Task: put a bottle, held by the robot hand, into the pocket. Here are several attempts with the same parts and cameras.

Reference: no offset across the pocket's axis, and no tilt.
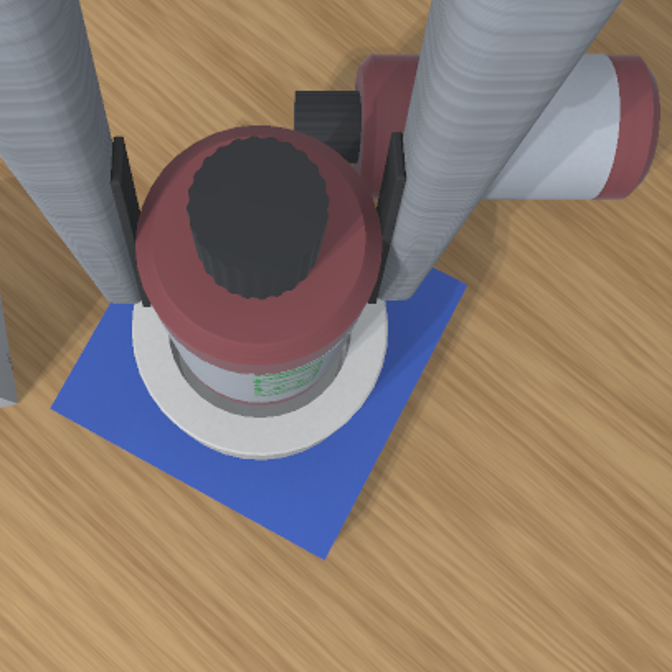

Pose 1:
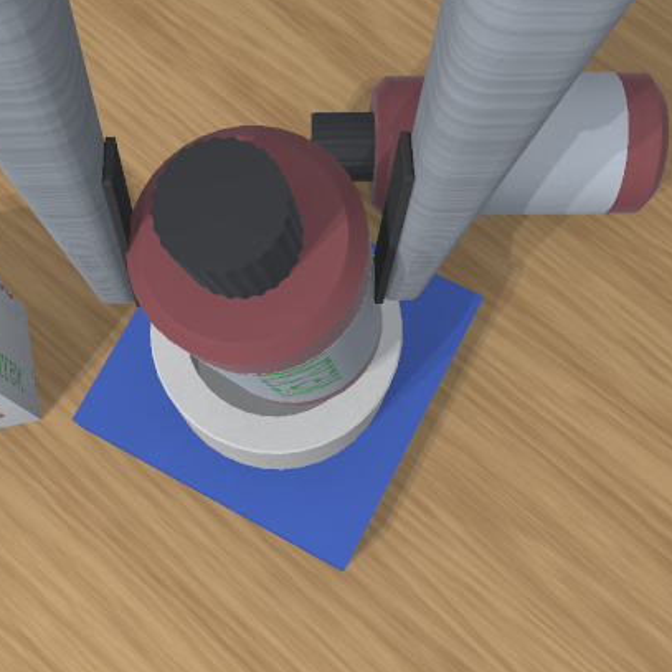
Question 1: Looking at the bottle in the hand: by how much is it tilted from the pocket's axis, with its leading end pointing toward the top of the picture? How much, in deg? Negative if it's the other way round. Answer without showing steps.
5

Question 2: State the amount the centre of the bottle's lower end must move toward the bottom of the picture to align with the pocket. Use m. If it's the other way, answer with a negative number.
-0.0008

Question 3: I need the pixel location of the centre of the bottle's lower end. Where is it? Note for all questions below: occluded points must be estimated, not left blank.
(298, 323)

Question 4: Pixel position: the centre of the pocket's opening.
(275, 327)

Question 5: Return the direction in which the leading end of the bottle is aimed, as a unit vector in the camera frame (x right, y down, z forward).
[0.18, 0.15, 0.97]

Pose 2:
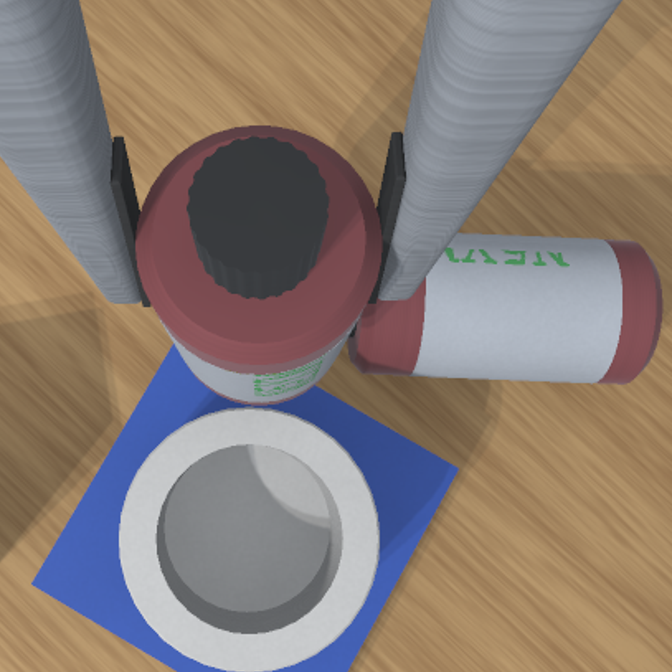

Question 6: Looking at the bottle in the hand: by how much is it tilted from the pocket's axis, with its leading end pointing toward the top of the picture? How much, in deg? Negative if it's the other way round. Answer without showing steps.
-3

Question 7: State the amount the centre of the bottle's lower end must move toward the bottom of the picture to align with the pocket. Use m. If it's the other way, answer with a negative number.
0.0342

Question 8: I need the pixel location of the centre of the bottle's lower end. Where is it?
(259, 323)

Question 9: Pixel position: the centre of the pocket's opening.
(249, 538)

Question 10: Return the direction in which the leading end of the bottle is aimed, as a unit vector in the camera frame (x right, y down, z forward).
[0.02, 0.15, 0.99]

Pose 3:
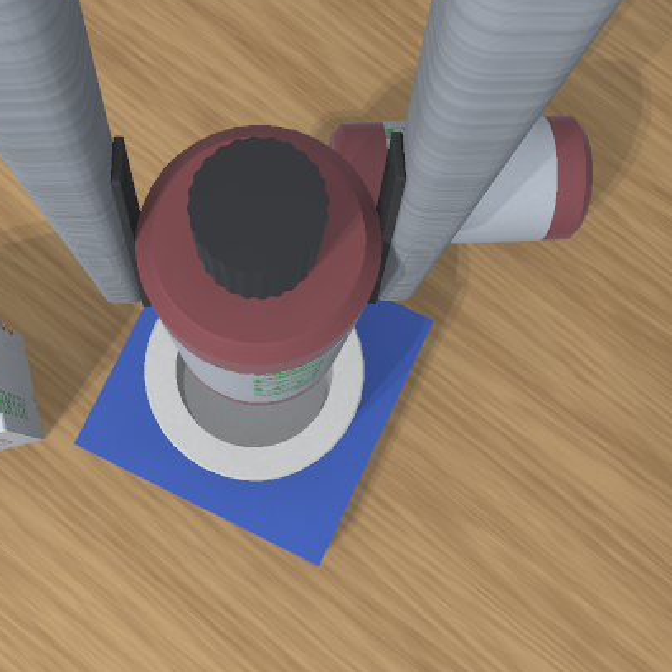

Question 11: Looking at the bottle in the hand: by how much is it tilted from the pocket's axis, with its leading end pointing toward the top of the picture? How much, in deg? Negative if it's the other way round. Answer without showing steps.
0

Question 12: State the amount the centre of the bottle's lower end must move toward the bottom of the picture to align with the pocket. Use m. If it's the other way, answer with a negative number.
0.0036

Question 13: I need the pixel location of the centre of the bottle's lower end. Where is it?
(259, 323)

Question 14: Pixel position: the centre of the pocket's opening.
(253, 368)

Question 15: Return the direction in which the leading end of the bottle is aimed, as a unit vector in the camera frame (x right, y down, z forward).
[0.02, 0.15, 0.99]

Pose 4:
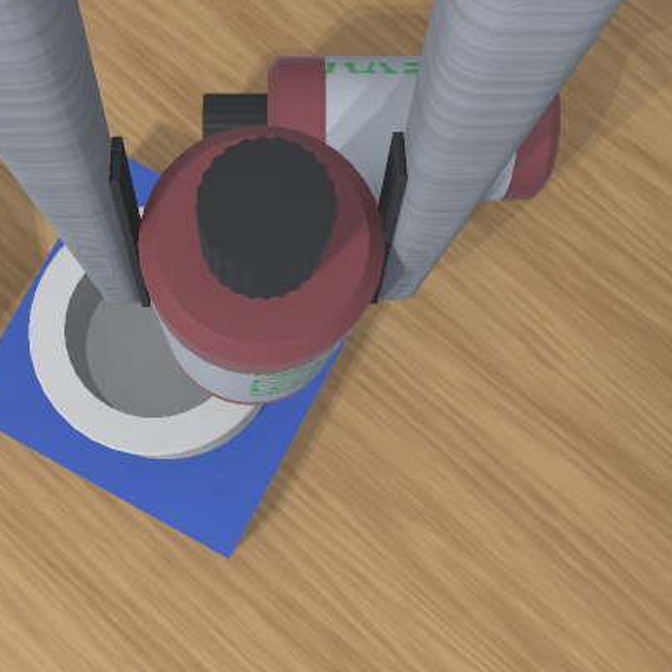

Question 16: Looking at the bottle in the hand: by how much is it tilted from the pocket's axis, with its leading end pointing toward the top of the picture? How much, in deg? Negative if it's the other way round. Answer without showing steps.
0

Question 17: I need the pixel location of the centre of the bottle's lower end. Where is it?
(251, 323)

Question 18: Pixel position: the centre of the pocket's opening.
(154, 327)

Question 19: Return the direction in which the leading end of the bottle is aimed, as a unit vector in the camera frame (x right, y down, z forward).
[-0.01, 0.15, 0.99]

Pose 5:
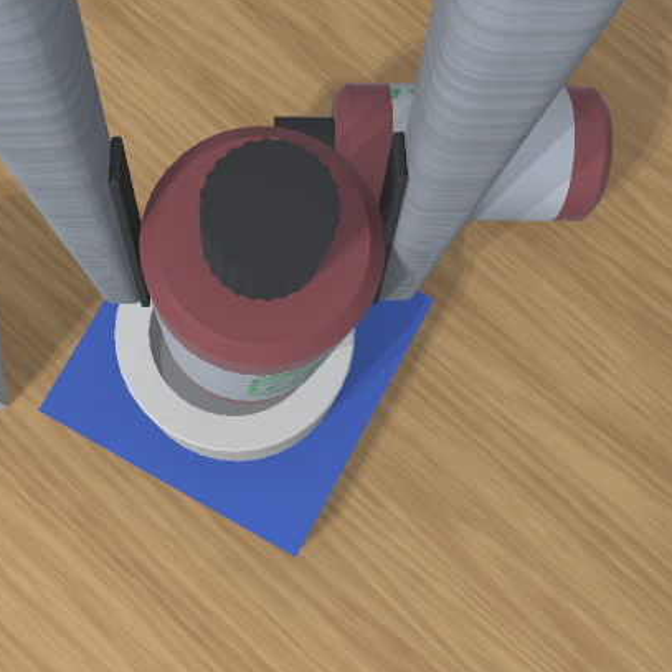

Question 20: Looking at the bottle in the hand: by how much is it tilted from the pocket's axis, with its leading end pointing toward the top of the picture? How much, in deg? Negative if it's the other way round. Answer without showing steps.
3

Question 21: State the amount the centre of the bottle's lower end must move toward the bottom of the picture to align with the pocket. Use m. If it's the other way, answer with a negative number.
-0.0013

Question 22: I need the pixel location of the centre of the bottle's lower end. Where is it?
(247, 322)

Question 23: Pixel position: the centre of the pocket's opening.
(234, 330)

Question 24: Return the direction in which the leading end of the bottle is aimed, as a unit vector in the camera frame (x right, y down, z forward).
[-0.02, 0.15, 0.99]

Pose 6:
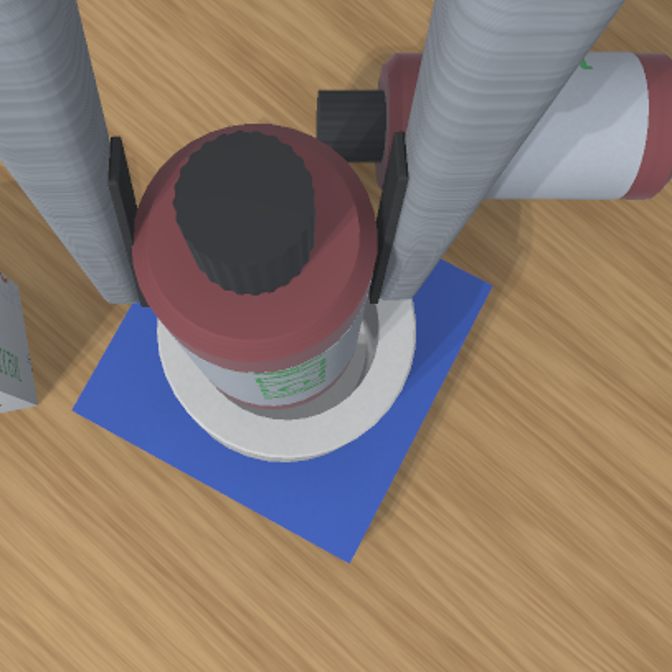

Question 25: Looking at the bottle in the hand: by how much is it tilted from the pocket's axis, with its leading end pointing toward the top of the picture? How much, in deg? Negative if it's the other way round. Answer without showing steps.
-1

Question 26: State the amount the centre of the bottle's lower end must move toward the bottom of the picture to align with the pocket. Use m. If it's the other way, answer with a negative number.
-0.0002

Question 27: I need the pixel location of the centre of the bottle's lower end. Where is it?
(274, 327)

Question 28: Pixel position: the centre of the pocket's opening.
(286, 327)

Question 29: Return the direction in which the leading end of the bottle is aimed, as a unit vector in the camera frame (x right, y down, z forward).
[0.08, 0.17, 0.98]

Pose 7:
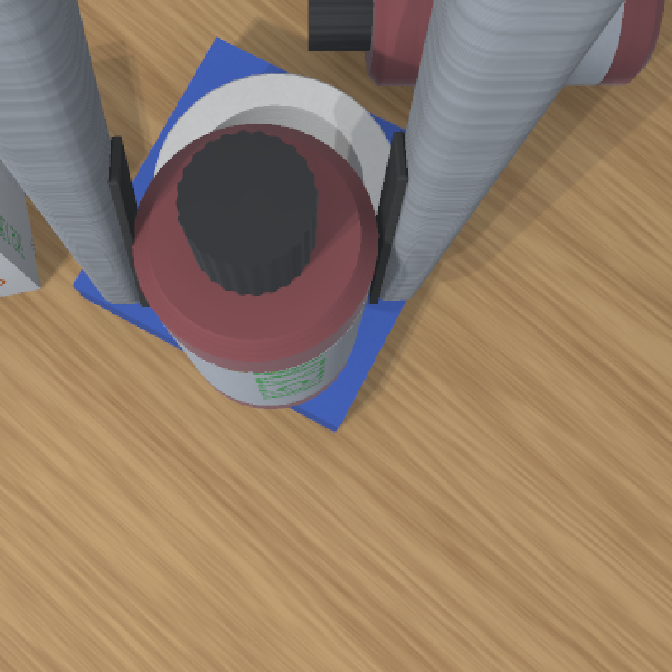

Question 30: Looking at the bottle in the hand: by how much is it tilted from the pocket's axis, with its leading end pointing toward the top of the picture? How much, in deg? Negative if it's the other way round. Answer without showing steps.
-1

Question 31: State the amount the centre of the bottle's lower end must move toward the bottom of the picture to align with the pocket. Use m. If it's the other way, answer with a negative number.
-0.0246

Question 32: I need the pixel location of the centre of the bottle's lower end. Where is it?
(271, 327)

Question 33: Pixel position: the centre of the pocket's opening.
(275, 188)

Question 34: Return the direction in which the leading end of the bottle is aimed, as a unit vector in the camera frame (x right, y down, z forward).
[0.07, 0.17, 0.98]
